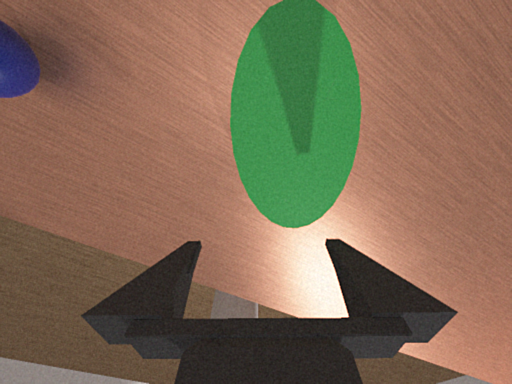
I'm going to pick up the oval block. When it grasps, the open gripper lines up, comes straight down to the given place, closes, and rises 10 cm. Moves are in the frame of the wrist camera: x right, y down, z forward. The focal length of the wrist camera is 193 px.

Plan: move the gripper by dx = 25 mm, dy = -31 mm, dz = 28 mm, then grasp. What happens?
It's held firmly, and lifts cleanly.
